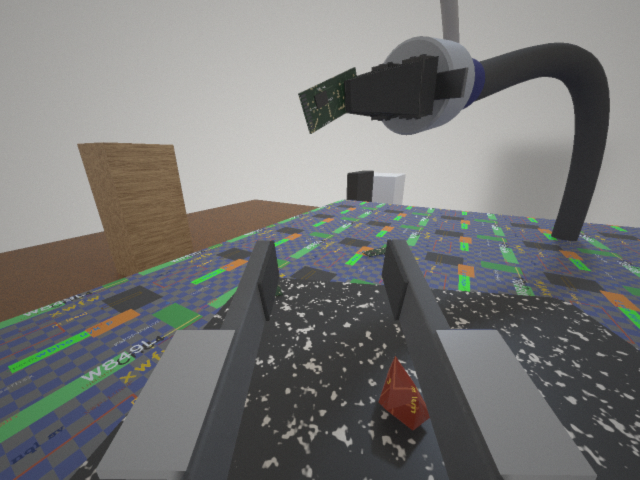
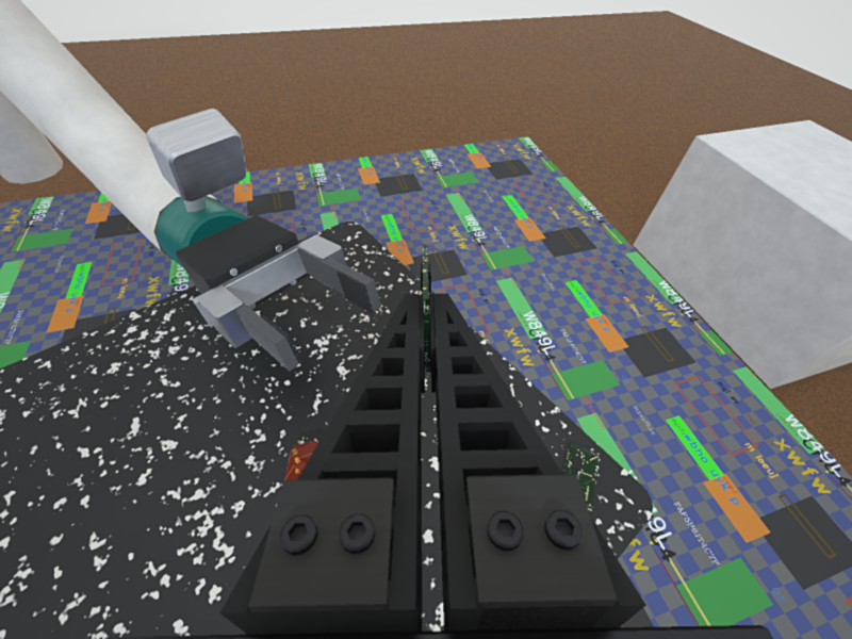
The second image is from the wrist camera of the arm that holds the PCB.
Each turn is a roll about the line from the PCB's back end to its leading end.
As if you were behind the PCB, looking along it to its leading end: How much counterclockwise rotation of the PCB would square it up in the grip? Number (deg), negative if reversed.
-1

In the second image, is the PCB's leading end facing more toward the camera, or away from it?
Away
